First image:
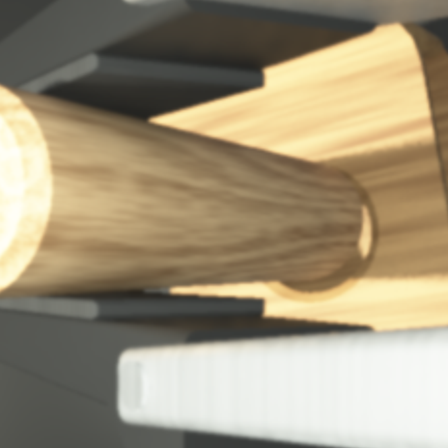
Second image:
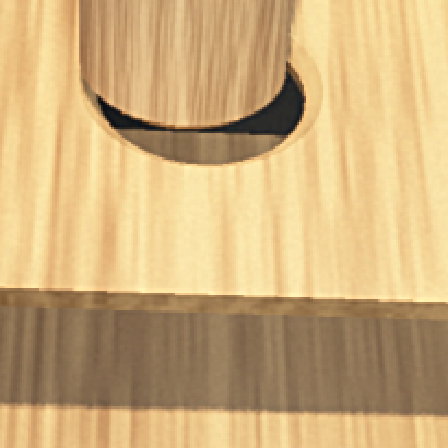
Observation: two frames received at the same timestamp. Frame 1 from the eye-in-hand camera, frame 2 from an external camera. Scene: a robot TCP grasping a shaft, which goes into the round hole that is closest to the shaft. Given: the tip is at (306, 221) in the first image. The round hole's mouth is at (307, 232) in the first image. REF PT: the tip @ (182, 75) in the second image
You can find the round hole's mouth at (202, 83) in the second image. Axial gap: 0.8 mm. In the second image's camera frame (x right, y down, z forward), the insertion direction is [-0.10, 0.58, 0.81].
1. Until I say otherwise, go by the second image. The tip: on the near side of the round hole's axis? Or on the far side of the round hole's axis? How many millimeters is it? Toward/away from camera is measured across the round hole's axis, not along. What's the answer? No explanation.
Far side, 0.3 mm
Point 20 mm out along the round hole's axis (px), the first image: (264, 230)

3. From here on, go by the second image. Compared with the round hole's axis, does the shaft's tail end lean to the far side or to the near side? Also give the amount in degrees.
Far side, 3°

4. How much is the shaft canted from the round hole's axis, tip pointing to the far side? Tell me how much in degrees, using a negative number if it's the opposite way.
-3
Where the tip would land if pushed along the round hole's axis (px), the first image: (307, 221)
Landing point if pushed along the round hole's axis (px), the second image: (181, 80)

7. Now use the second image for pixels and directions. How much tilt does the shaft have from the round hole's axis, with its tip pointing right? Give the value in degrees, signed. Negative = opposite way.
-1
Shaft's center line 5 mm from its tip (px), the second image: (184, 39)
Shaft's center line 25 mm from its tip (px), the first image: (258, 216)
